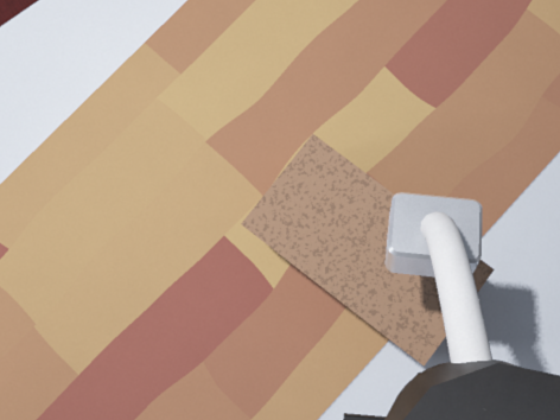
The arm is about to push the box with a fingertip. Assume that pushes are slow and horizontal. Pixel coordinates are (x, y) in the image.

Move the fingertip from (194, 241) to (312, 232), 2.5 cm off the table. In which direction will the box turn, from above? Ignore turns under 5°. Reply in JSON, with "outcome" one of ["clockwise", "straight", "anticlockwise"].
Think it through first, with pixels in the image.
In the image, it goes mostly right.
The center of mass is at (366, 250).
The push's line passes above the center of mass.
Pushing right, above the center of mass, turns it clockwise.
Answer: {"outcome": "clockwise"}
